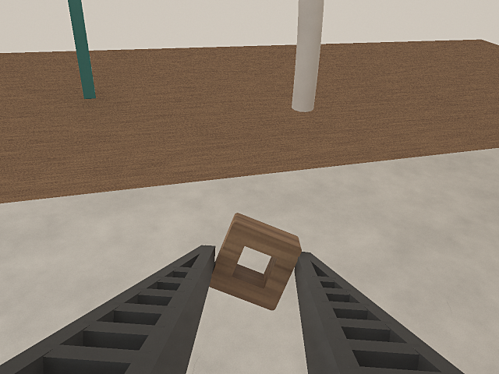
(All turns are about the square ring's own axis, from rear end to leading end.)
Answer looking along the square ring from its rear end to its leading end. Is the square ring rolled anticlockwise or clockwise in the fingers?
Clockwise
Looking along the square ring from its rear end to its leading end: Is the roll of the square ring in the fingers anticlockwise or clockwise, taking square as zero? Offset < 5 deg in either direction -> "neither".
Clockwise
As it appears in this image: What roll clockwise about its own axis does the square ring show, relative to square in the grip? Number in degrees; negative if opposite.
+19
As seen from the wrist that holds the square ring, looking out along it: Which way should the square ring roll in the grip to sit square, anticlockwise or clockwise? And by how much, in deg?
19 deg anticlockwise
